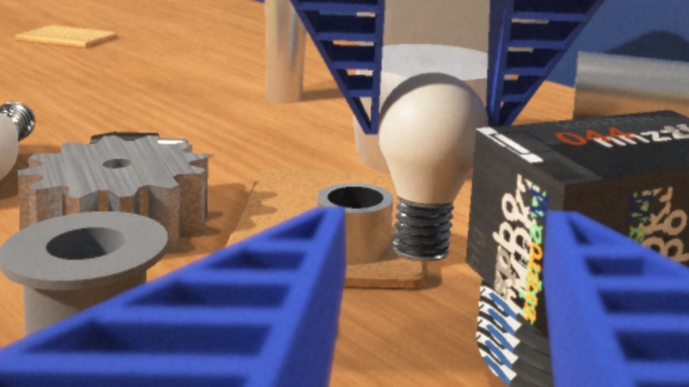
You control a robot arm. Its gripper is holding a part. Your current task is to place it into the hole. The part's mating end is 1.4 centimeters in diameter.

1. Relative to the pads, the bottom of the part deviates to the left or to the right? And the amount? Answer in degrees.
left, 3°
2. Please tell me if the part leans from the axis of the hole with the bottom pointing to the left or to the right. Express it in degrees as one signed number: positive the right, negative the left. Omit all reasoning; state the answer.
-2
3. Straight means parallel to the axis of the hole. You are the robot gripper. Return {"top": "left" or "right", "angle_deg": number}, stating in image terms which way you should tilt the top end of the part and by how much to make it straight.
{"top": "left", "angle_deg": 2}
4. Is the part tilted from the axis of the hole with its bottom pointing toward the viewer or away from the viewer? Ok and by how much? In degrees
toward, 6°
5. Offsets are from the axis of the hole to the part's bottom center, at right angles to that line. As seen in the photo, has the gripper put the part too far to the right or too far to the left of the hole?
It has put it too far to the right.
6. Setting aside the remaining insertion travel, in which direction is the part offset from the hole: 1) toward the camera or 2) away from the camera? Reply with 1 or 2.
1
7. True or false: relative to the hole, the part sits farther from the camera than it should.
False
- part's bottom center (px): x=420, y=251
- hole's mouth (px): x=355, y=197
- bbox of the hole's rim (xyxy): [327, 186, 383, 208]
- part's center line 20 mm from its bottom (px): x=428, y=170
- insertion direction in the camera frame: [-0.07, 0.98, 0.19]
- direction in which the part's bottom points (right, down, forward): [-0.10, 0.99, 0.08]
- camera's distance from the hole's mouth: 24.0 cm
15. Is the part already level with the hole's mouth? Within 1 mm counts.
yes
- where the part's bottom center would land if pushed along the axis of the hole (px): x=420, y=255
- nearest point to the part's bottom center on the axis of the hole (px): x=355, y=194
